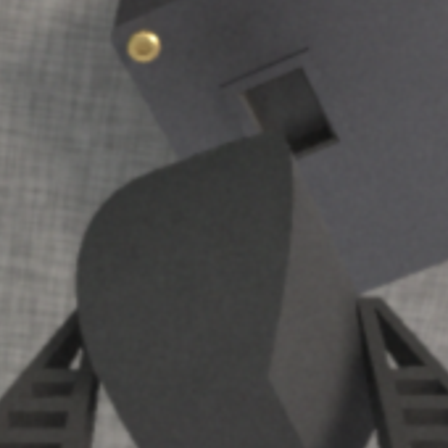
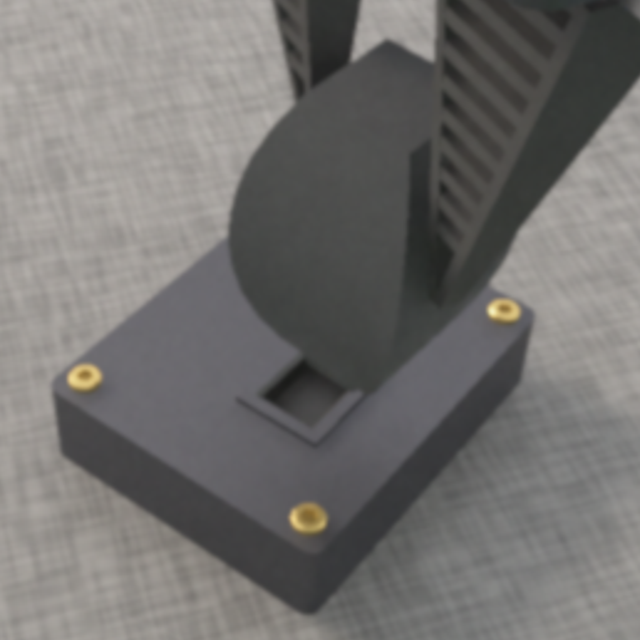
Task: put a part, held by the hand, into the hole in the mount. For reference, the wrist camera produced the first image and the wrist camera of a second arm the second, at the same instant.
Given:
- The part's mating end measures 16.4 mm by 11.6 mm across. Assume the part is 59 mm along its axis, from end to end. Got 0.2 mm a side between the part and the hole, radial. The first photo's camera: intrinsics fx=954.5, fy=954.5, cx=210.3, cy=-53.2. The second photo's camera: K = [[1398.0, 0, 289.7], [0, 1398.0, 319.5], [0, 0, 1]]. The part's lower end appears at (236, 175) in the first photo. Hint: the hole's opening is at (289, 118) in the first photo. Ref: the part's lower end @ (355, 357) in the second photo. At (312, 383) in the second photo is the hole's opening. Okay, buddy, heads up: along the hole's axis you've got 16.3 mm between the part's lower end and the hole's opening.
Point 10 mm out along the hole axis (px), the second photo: (314, 347)
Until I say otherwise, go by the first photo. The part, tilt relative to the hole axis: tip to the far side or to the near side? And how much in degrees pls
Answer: Near side, 1°
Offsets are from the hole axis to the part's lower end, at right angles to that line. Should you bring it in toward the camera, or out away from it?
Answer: In toward the camera
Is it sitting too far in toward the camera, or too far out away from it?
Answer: Too far out away from it
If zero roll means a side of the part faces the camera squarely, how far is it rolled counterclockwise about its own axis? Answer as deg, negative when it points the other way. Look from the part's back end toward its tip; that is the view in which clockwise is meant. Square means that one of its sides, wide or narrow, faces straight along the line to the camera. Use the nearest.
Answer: +25
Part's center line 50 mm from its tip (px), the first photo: (228, 396)
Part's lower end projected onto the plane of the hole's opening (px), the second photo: (349, 417)
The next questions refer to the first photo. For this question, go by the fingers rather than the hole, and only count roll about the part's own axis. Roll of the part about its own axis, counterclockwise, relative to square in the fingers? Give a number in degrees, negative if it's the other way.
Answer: +23
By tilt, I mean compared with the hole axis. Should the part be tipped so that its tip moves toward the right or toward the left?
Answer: Its tip should move toward the left.
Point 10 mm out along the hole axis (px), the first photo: (293, 145)
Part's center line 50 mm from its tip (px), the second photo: (390, 141)
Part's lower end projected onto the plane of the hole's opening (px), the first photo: (235, 128)
